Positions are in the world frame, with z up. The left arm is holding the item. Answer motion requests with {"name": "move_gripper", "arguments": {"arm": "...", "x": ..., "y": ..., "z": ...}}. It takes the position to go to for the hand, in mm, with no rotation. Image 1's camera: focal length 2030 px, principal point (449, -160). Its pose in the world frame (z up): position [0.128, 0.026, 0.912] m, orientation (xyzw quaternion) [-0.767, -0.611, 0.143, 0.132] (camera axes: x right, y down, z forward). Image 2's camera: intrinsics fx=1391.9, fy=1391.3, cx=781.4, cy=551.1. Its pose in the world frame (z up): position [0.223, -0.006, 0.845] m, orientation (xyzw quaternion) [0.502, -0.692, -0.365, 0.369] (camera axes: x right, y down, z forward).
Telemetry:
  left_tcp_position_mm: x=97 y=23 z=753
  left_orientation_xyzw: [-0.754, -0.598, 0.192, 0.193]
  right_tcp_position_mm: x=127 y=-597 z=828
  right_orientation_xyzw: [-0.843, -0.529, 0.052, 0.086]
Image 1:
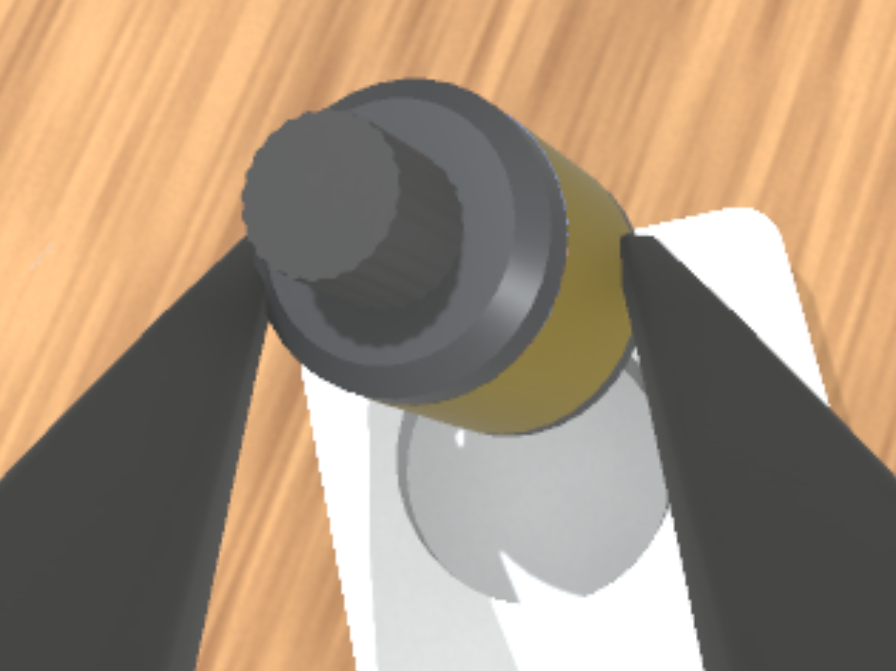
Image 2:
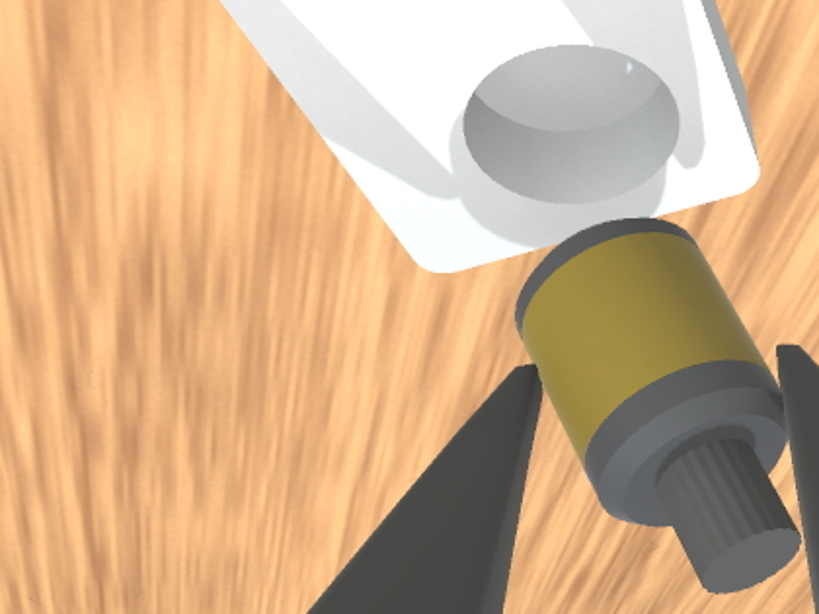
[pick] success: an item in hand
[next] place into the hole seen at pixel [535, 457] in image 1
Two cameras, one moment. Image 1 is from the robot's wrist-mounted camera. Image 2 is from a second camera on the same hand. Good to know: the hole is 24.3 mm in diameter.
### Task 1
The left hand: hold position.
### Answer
{"name": "move_gripper", "arguments": {"arm": "left", "x": 97, "y": 23, "z": 753}}

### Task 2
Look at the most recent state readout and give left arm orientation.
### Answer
[-0.754, -0.598, 0.192, 0.193]
